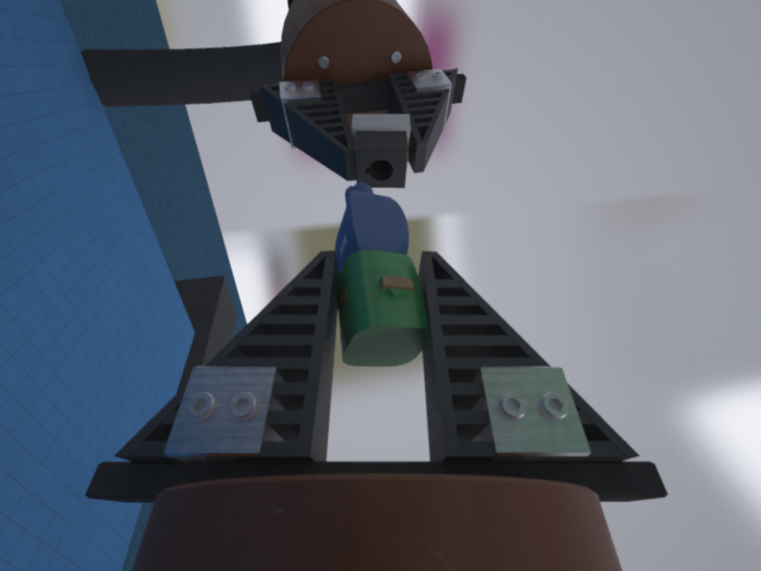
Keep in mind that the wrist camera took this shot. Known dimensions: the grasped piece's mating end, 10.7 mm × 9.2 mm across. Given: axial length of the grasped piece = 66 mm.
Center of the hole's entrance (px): [381, 170]
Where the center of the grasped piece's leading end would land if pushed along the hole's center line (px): [361, 174]
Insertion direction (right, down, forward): [0.00, -0.81, 0.59]
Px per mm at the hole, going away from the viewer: 2.2
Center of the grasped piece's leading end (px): [360, 189]
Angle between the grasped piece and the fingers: 8 deg
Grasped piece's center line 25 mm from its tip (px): [368, 236]
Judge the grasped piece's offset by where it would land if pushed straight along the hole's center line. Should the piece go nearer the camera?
Yes
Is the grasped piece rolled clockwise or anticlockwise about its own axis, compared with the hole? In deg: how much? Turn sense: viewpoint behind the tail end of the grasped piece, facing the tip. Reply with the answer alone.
Clockwise, 19 deg
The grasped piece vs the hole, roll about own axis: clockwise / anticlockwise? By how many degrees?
Clockwise, 19 deg
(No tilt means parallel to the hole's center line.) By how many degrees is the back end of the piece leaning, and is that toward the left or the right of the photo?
8°, toward the right.
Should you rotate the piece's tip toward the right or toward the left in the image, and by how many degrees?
Toward the right, 8°
